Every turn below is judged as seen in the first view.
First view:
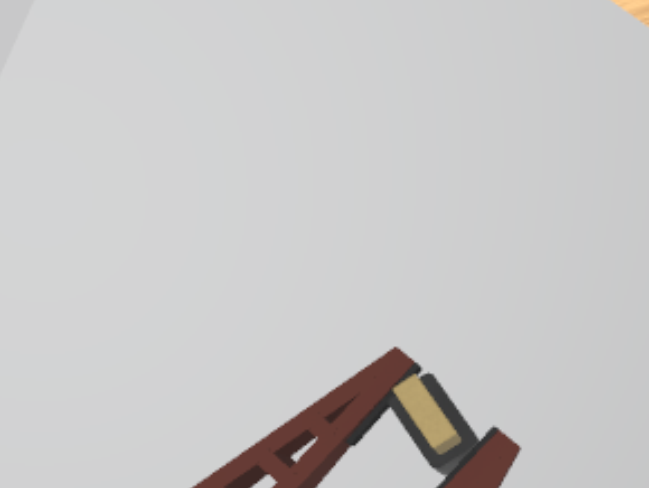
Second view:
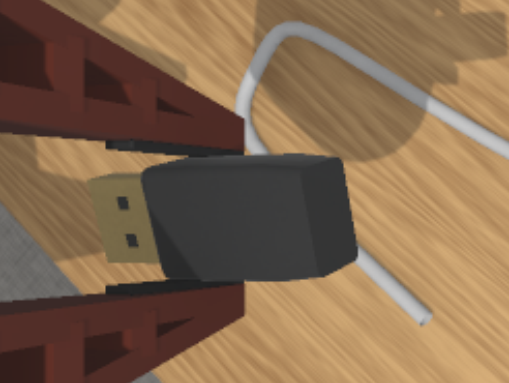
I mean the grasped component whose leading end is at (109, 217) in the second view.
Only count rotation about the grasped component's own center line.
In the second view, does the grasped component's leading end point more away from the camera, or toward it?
away
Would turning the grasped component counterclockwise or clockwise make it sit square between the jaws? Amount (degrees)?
counterclockwise, 15.2°
